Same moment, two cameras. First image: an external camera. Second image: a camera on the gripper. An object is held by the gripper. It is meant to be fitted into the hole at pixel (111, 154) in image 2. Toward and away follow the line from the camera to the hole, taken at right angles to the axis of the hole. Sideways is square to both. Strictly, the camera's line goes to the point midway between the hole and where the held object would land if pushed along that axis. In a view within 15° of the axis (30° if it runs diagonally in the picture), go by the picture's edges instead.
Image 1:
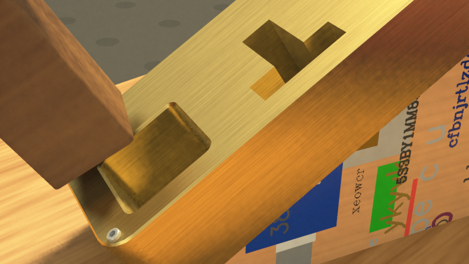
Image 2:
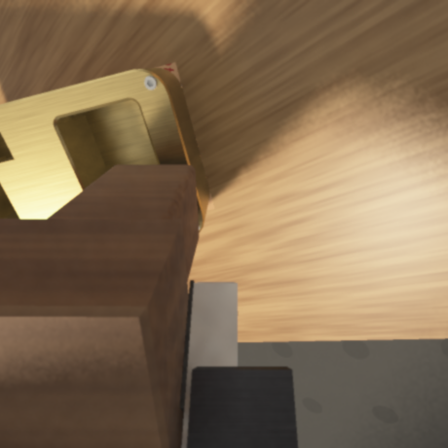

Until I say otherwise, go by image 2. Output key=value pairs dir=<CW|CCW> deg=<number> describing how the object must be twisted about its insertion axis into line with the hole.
dir=CCW deg=12

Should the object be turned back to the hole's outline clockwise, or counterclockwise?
counterclockwise

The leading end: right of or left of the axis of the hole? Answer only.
Right

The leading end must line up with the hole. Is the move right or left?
Left

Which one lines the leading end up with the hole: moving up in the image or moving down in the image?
Up

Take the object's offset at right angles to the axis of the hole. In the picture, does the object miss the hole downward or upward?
It misses downward in the picture.

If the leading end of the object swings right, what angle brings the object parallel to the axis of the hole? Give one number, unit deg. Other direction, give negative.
-1

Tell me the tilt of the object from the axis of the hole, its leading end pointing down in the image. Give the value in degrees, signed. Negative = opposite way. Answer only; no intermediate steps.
0

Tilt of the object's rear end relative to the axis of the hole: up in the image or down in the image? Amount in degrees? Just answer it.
0°
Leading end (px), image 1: [88, 138]
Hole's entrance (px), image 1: [151, 154]
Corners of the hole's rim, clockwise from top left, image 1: [97, 163], [171, 101], [211, 145], [129, 214]
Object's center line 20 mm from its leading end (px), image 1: [53, 100]
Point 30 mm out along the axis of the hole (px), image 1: [98, 95]
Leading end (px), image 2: [158, 204]
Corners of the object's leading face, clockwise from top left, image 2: [111, 164], [194, 164], [199, 241], [125, 240]
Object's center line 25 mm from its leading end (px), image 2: [143, 228]
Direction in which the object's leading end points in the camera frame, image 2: [0.01, -0.51, 0.86]
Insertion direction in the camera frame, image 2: [0.00, -0.51, 0.86]
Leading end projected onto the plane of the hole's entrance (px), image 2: [161, 199]
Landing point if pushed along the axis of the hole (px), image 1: [99, 150]
